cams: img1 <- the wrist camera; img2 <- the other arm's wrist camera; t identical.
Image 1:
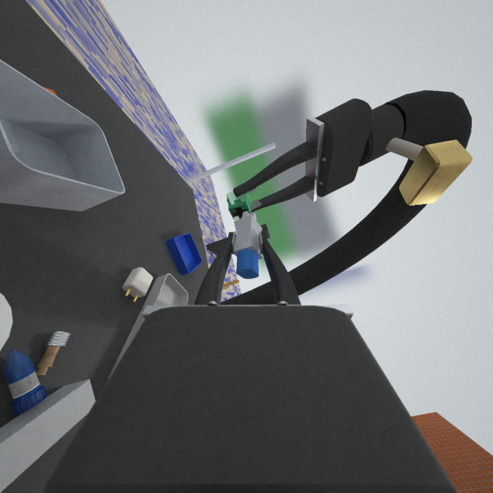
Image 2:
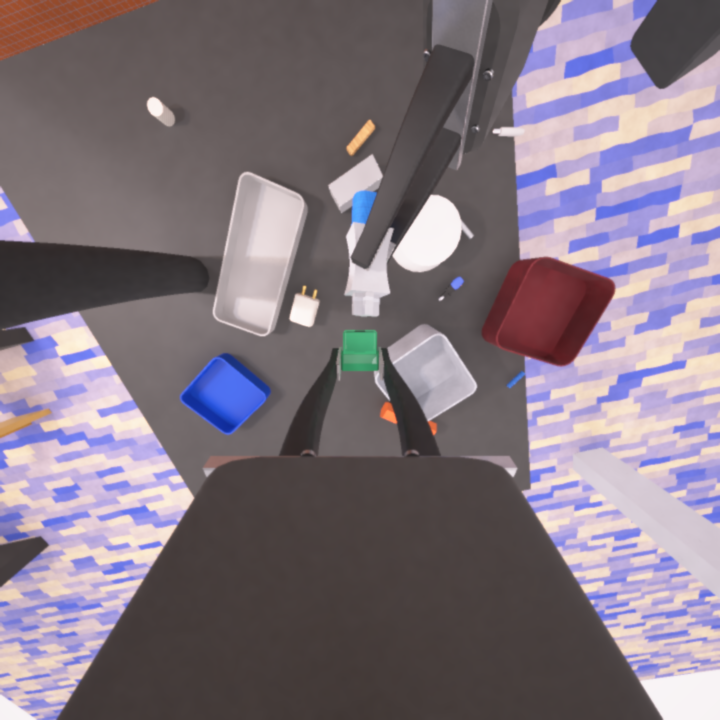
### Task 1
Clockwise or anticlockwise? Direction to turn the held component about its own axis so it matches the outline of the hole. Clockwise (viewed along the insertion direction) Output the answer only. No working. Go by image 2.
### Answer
clockwise
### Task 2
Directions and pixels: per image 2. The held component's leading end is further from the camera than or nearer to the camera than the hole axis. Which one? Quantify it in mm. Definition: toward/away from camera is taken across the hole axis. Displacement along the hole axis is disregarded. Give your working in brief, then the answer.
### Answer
Image 2: tip at (365,315), hole at (359,331)
Image 1: tip at (248,215), hole at (240,213)
Let g be the gap along the axis, d the offset away from image 2's camera, and s the offset to the right in image 2
s ≈ 3.7 mm
In image 2 it looks 10.7 mm out along the axis: 1.0 g + 0.07 d = 10.7
In image 1 it looks 9.6 mm across the axis (right is positive): -0.97 d - 0.24 s = 9.6
Solving: g = 11.5 mm, d = -10.8 mm
Final answer: 10.8 mm nearer
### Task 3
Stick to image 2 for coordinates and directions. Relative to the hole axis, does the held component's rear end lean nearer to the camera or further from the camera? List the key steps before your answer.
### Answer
Tip at (365,315)
50 mm back along its center line: (368,240)
If it were straight, that would be at (365,237)
The difference has a component of 2.0 px further from the camera
At about 0.46 px/mm, that's 2.0 / 0.46 = 4.3 mm
Its rear end leans asin(4.3 / 50) = 5° that way, so its tip points nearer to the camera
Final answer: further
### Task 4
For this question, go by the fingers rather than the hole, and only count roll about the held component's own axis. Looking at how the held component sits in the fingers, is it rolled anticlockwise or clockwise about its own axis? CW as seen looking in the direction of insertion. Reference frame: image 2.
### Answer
anticlockwise
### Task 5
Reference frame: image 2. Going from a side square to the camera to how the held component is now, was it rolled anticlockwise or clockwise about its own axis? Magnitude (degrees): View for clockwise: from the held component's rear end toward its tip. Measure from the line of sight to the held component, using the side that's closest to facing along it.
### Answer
15° anticlockwise
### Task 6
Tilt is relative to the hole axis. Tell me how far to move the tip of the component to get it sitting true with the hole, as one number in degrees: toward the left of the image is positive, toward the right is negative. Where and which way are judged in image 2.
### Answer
-2°
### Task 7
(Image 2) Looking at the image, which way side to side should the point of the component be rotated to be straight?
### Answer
Right
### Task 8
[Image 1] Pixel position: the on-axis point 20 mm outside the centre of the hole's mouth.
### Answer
(241,225)
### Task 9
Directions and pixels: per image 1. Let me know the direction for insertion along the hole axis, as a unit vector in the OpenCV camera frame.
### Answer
[-0.08, -0.84, 0.53]
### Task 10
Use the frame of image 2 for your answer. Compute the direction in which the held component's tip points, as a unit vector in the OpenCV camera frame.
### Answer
[-0.04, 0.99, 0.10]
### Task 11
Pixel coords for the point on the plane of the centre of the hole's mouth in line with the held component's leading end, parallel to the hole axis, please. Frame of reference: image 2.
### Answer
(365,332)
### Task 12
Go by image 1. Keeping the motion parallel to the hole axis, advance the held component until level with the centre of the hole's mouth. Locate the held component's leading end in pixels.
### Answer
(247,209)
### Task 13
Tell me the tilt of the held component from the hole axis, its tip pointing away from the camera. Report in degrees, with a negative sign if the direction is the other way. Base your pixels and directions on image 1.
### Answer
1
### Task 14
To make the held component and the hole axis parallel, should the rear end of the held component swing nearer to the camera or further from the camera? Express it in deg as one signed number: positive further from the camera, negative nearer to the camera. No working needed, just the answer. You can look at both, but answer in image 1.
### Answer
1
